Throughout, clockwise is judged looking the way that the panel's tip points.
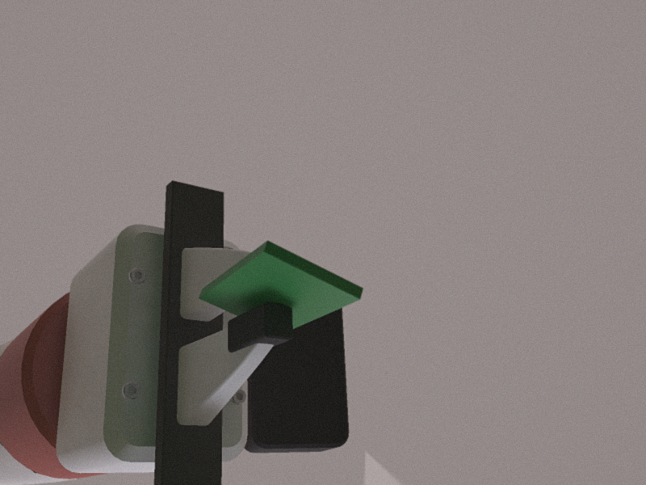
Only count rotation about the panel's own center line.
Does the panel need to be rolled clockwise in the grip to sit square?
yes
